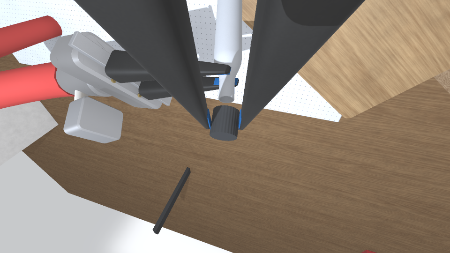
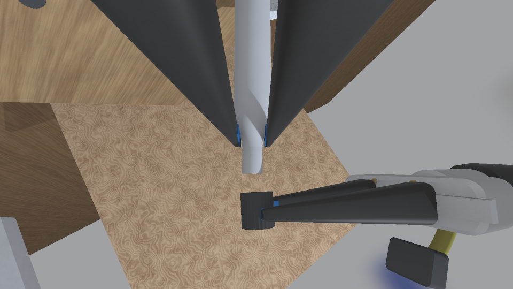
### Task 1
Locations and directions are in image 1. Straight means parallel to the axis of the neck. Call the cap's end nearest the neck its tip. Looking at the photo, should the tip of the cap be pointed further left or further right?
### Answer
It should be pointed further left.

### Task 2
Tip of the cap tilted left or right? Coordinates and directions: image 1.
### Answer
Right

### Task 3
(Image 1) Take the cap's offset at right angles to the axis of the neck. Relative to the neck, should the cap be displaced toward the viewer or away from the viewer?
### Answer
Away from the viewer

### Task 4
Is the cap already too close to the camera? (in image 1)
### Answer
Yes

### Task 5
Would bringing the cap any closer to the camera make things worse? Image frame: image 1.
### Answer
Yes
